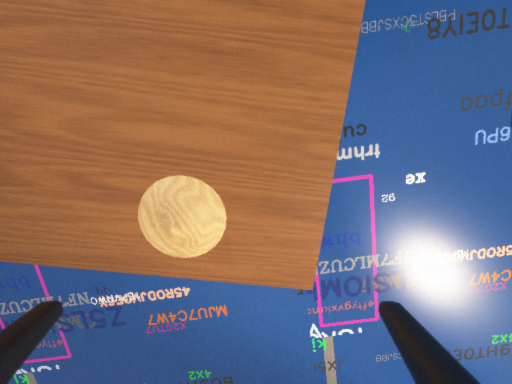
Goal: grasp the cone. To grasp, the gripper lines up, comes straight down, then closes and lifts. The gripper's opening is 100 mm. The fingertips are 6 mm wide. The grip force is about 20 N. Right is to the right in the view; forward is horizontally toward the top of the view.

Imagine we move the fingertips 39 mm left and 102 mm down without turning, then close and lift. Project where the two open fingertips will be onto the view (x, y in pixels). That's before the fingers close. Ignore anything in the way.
(91, 203) and (254, 204)

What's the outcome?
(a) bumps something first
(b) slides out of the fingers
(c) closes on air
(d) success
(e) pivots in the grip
c
